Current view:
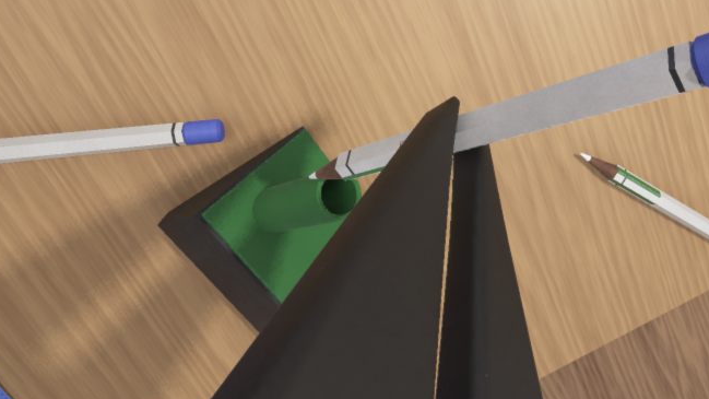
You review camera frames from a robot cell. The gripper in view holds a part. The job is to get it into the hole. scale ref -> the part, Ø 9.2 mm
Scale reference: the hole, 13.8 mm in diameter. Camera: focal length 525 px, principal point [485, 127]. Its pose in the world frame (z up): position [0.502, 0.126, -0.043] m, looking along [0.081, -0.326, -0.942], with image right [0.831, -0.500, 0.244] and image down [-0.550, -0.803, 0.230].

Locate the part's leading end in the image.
[310, 177]
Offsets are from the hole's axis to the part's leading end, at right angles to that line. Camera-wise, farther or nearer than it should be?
Nearer
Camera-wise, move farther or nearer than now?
Farther
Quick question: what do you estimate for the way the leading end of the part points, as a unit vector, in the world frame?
[-0.70, 0.00, -0.72]
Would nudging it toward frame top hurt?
Yes
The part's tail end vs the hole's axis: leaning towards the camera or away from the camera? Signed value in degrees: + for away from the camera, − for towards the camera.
0
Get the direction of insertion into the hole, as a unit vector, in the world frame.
[-0.70, 0.00, -0.72]
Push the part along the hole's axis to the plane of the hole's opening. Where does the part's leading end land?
[305, 178]
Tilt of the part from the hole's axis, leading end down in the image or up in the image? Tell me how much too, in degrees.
0°
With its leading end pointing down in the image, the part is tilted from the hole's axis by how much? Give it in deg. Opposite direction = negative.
0
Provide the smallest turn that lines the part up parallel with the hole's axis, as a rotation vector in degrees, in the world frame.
[0, 0, 0]
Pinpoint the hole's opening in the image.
[340, 193]
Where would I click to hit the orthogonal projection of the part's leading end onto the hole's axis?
[345, 192]
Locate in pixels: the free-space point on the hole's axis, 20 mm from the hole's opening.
[378, 184]
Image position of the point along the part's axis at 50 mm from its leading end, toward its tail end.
[418, 145]
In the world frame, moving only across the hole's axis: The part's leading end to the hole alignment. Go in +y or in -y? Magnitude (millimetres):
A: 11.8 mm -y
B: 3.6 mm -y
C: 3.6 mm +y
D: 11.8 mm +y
A
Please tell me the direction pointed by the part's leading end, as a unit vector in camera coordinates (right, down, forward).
[-0.75, 0.22, 0.62]
